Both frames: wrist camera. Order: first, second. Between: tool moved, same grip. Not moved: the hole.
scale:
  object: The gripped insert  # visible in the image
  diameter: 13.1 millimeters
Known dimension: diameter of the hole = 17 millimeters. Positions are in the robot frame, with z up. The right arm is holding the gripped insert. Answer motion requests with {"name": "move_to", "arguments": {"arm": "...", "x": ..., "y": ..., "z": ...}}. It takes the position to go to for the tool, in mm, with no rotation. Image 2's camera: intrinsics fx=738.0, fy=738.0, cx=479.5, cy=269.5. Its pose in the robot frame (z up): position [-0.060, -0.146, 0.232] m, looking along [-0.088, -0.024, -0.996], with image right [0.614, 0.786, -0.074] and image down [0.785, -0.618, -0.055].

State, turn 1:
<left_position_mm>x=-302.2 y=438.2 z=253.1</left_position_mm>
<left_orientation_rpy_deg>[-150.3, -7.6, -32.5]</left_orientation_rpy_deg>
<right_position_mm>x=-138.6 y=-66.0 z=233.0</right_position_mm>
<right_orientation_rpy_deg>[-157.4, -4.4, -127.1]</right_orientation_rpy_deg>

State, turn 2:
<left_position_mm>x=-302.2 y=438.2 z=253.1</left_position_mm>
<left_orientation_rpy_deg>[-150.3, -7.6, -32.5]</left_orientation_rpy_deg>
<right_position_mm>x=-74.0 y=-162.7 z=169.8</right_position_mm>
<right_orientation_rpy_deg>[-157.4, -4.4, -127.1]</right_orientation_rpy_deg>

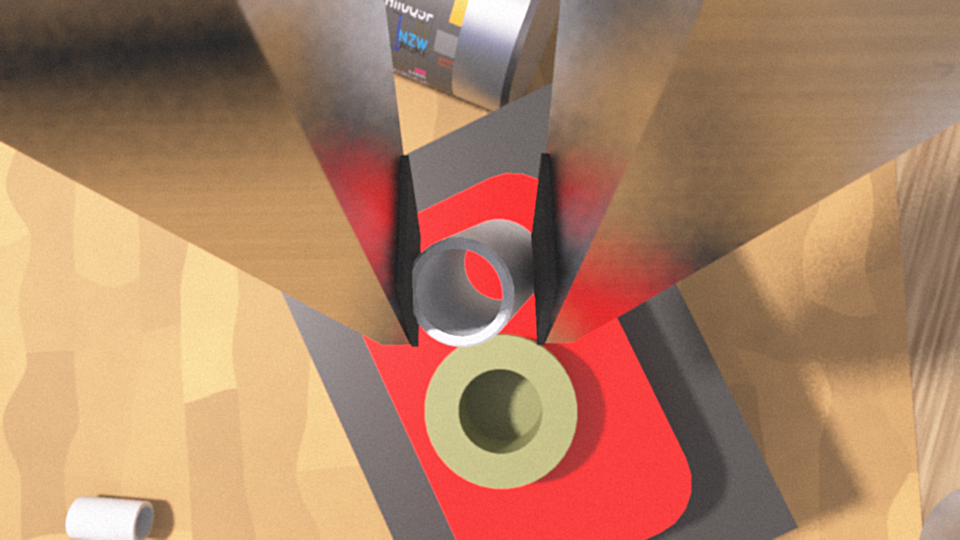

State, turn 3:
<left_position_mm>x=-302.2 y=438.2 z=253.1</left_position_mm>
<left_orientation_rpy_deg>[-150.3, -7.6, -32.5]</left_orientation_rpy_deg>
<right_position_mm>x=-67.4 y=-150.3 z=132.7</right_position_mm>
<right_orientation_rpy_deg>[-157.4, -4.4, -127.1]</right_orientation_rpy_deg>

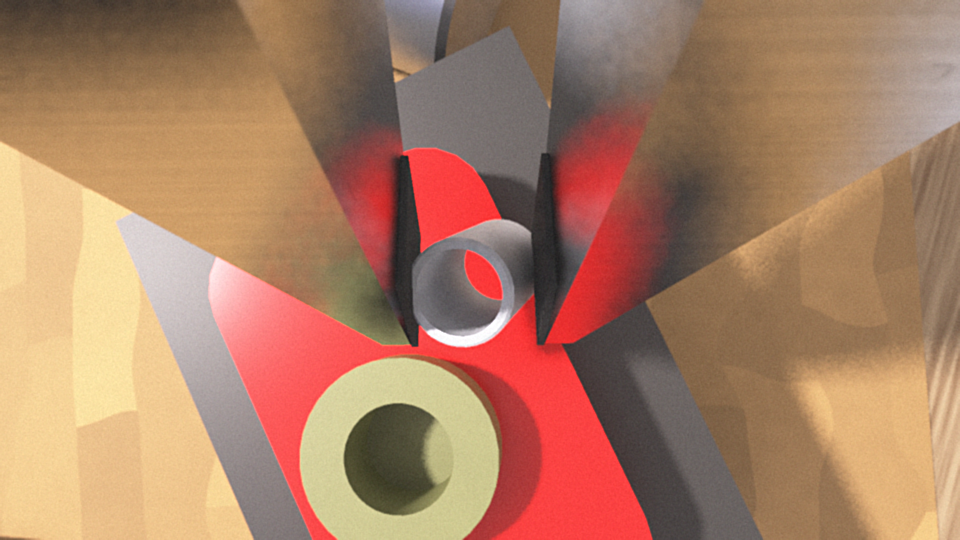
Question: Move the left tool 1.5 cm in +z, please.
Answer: {"name": "move_to", "arguments": {"arm": "left", "x": -302.2, "y": 438.2, "z": 268.1}}
